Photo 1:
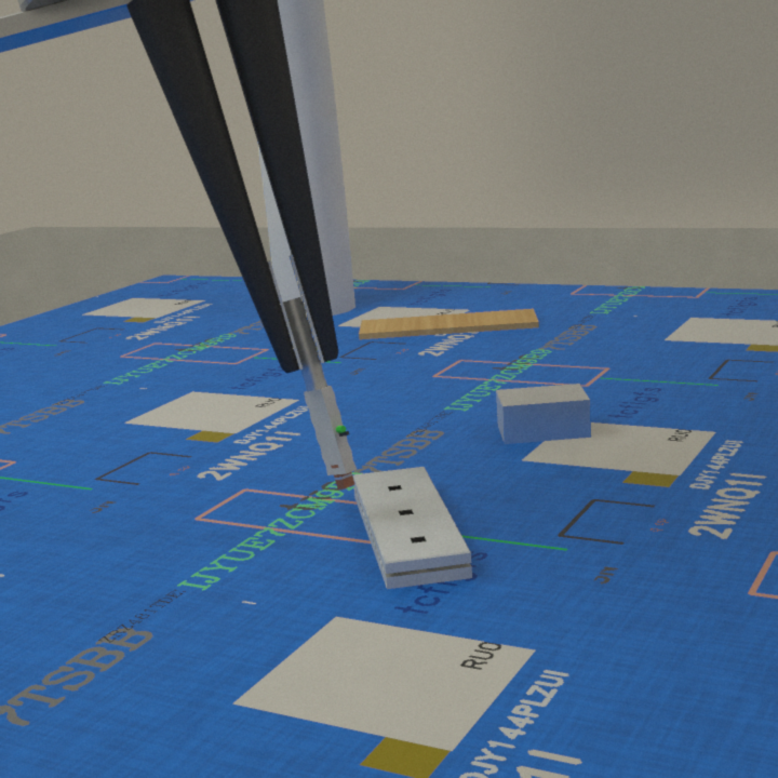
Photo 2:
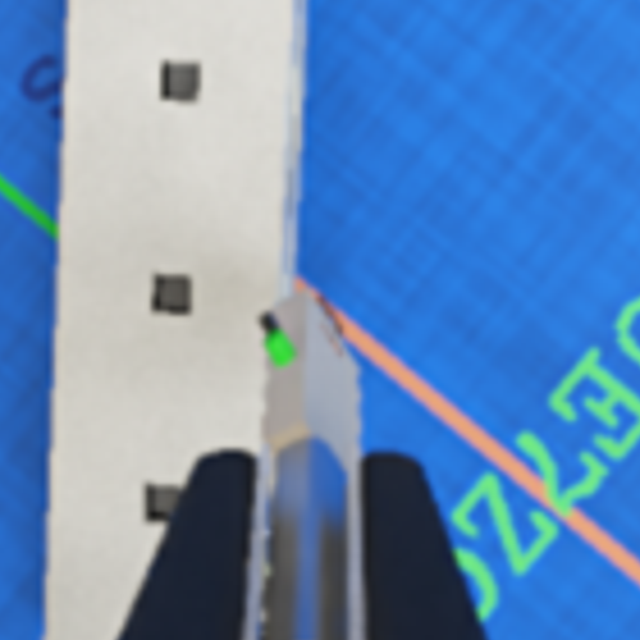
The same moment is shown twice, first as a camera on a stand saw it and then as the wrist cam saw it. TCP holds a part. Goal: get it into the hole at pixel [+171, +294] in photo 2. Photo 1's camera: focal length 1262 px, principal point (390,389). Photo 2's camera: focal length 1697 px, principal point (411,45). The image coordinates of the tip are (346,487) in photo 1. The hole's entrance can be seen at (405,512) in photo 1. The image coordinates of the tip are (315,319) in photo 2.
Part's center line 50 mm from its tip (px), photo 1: (299,327)
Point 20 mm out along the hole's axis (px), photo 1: (401,450)
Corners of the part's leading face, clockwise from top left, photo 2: (287,312), (322,293), (342,325), (308,344)
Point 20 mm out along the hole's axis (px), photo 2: (114,334)
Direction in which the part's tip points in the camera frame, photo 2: [-0.05, -0.25, 0.97]
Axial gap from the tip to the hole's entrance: 10.8 mm
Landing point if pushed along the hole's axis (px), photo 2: (334,297)
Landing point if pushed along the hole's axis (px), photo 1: (349,520)
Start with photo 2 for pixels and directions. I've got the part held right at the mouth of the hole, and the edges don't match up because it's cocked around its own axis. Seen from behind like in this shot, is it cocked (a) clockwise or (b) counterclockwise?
b
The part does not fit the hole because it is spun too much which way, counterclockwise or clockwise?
counterclockwise
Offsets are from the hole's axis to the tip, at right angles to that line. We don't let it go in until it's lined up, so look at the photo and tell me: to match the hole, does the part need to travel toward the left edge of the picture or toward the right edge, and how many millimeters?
Toward the left edge, 17.5 mm
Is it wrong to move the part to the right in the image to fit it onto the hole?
Yes
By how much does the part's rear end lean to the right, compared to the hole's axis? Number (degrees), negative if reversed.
10
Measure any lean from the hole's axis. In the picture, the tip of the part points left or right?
left
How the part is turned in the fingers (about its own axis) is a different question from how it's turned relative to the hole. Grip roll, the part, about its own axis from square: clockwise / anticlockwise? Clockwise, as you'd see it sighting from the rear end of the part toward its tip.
Anticlockwise
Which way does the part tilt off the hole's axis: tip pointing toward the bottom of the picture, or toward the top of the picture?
Up
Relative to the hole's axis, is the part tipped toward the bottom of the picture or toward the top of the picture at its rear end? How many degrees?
Down, 12 degrees
